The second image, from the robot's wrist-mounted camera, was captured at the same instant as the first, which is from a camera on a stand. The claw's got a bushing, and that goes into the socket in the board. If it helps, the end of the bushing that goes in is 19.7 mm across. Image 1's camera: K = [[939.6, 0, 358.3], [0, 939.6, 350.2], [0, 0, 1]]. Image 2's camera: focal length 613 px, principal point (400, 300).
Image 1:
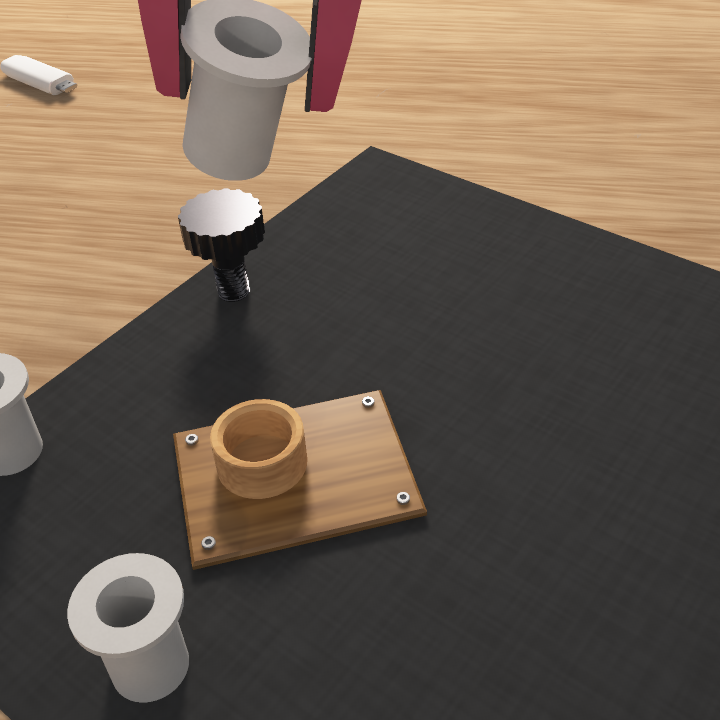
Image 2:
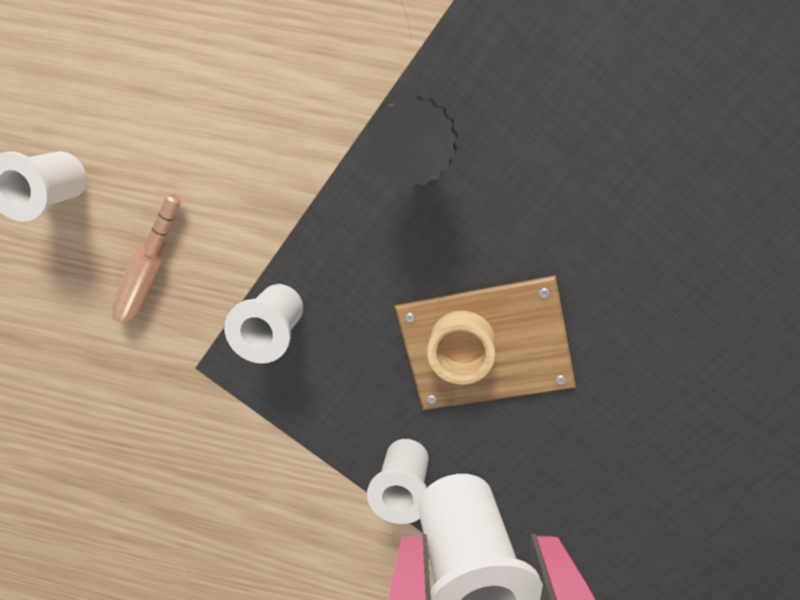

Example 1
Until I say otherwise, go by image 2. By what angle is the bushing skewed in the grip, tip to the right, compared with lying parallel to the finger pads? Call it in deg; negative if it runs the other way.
-9

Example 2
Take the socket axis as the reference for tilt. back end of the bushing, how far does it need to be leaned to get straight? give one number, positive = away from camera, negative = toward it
-7°

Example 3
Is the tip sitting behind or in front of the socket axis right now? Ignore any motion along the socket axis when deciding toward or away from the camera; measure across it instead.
In front

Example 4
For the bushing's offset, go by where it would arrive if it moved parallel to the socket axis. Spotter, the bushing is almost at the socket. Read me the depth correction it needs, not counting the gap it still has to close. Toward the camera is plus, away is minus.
-2.2 mm

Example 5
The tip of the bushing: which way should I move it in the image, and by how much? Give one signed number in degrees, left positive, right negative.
-18°

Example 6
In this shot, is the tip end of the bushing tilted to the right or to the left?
It's tilted to the left.
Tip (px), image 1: (226, 150)
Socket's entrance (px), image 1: (256, 432)
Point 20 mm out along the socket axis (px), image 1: (248, 383)
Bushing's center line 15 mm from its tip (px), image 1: (237, 96)
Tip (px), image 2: (455, 502)
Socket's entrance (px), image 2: (460, 354)
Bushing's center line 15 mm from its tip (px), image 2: (469, 549)
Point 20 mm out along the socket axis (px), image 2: (457, 378)
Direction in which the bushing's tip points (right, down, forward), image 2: [-0.15, -0.48, 0.86]
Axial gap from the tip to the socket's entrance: 92.2 mm
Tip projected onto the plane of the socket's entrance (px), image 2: (470, 351)
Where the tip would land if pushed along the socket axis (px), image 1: (270, 426)

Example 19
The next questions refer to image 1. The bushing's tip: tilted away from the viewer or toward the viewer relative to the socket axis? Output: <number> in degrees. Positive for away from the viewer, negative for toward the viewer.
12

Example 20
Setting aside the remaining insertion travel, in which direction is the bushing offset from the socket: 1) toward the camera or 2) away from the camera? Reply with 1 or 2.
2

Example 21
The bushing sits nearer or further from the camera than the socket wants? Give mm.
Further, 1.0 mm.
